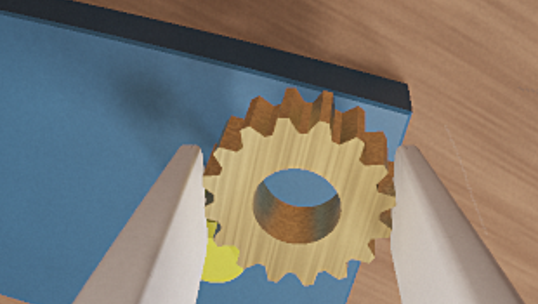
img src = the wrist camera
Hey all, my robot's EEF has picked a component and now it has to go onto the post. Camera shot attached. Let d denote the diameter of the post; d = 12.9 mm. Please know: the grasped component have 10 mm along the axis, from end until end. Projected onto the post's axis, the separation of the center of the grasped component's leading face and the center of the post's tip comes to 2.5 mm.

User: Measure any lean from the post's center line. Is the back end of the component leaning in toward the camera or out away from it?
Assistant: away

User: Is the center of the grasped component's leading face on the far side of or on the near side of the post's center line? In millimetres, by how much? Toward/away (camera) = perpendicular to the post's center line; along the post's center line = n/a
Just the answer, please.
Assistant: Near side, 22.5 mm

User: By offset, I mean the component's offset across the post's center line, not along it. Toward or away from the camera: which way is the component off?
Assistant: Toward the camera
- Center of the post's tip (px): [210, 259]
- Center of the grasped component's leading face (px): [302, 172]
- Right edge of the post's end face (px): [234, 265]
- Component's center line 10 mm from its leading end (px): [296, 205]
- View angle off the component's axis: 30°
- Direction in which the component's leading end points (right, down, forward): [0.09, -0.52, 0.85]
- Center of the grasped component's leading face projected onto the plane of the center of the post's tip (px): [303, 165]
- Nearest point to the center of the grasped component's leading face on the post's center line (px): [207, 266]
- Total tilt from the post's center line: 4°
